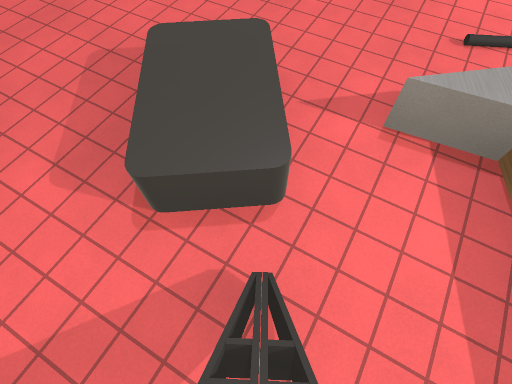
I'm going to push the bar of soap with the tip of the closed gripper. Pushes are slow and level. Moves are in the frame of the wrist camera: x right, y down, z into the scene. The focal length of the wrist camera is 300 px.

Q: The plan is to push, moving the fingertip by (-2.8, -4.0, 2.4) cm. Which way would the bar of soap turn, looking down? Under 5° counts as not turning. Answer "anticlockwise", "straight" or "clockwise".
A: clockwise
